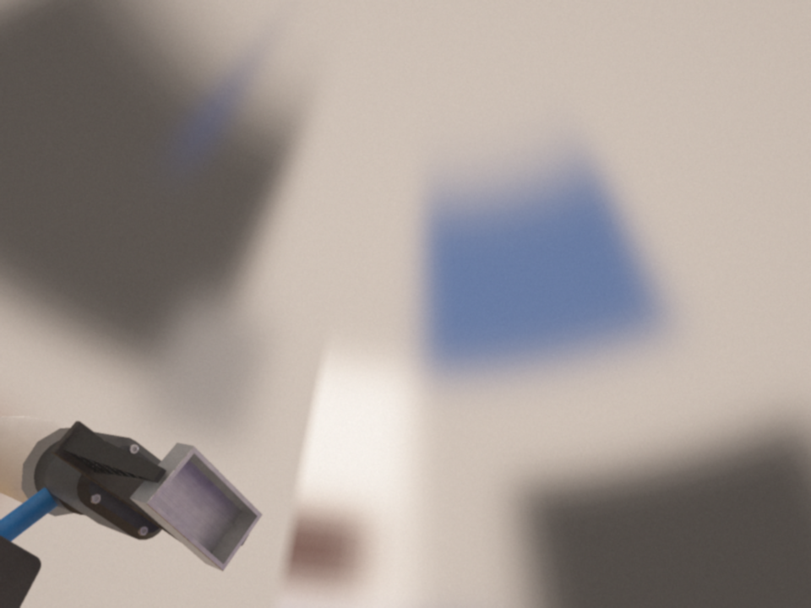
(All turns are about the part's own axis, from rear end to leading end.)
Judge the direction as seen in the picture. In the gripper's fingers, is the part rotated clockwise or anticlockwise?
clockwise
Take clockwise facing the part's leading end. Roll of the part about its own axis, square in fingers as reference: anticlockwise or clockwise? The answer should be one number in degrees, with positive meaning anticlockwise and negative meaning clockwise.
-5
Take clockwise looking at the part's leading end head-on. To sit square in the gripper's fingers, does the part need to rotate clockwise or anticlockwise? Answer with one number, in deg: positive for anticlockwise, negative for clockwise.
5
